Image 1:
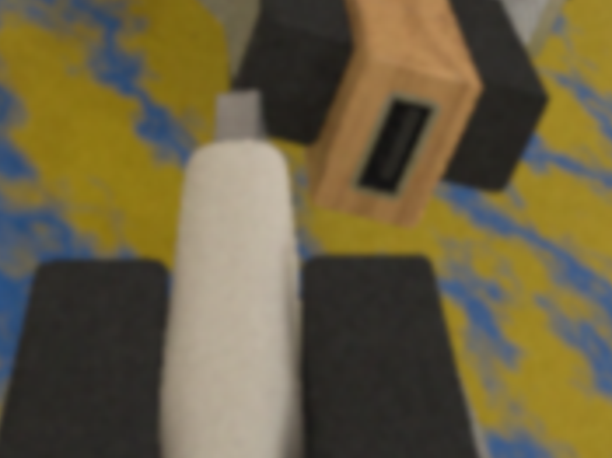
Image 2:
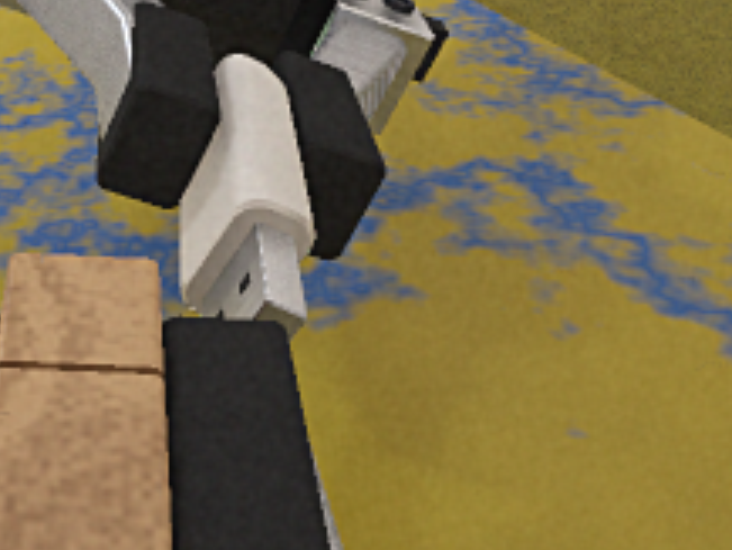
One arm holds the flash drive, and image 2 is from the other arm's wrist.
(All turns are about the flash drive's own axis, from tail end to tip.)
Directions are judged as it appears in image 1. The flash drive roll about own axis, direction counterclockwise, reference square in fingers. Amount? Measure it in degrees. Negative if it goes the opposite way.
6.2
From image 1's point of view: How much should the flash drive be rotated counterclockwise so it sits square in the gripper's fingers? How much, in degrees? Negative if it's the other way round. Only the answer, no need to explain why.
-6.2
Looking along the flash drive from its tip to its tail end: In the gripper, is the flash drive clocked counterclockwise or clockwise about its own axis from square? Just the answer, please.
Clockwise
